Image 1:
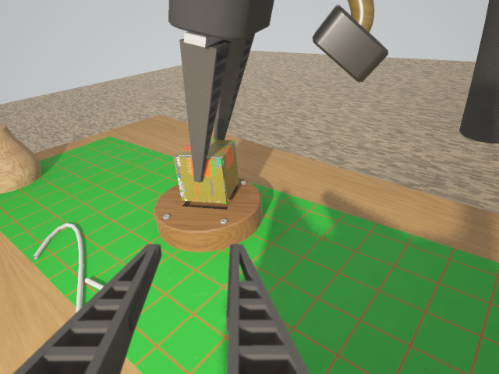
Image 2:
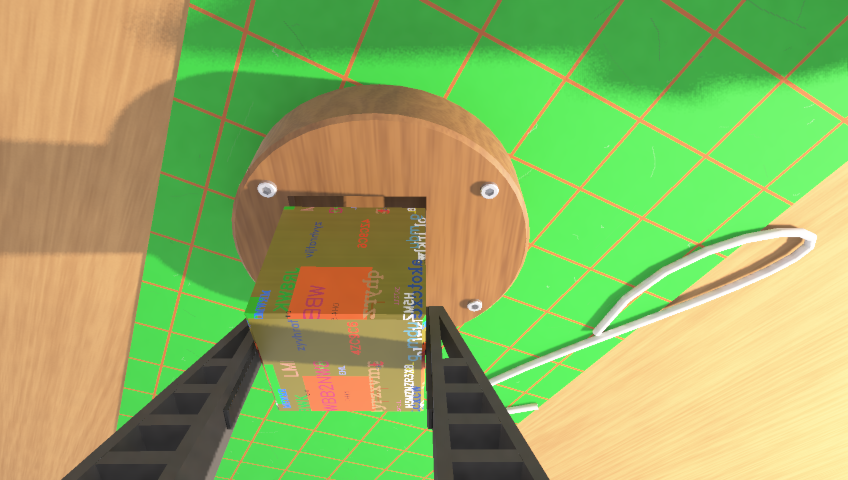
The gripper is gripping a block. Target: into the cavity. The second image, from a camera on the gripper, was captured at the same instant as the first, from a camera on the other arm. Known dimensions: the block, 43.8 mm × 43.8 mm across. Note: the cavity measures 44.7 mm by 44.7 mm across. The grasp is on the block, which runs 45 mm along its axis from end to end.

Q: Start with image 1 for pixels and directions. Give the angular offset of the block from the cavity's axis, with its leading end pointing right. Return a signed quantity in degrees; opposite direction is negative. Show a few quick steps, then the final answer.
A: Leading end at (211, 191)
30 mm back along its center line: (207, 163)
If it were straight, that would be at (207, 163)
The difference has a component of 0.2 px right
At about 1.07 px/mm, that's 0.2 / 1.07 = 0.2 mm
Its tail end leans asin(0.2 / 30) = 0° that way
Final answer: 0

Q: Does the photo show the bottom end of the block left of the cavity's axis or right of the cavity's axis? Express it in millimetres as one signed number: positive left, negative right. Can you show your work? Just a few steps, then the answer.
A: Leading end at (211, 191), cavity at (211, 195)
Gap along the axis ≈ 5.1 mm
Pushed straight in, it lands at (212, 195)
Its miss has a component of 0.4 px right
Scale that way ≈ 1.02 px/mm
Offset = 0.4 / 1.02 = 0.4 mm
Final answer: -0.4

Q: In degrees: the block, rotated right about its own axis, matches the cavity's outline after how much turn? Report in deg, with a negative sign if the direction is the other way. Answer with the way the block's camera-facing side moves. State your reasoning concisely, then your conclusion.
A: Across its leading end, its midline runs from (191, 190) to (232, 192)
Matched to the cavity, that would run from (191, 190) to (232, 192)
So it's rolled about 0°
Final answer: 0

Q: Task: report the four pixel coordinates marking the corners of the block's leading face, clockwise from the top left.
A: (199, 180), (237, 182), (225, 203), (183, 200)

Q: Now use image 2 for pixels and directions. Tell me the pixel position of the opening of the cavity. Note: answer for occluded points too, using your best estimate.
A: (362, 248)

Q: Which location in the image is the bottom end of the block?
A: (360, 257)

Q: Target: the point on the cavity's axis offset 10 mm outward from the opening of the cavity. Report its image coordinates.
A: (359, 267)

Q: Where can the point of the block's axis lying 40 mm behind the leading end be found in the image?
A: (346, 354)

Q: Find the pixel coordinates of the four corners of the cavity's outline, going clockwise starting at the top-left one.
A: (287, 195), (426, 196), (424, 292), (307, 291)

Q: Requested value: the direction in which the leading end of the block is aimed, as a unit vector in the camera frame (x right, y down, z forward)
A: [0.00, -0.65, 0.76]

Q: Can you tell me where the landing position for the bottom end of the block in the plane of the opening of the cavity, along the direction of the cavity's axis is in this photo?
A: (361, 247)

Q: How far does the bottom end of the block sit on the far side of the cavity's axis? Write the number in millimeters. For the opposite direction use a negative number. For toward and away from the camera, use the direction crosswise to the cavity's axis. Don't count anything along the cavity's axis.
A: -0.4

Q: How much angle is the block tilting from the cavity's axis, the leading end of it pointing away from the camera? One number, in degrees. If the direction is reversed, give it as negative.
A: 0
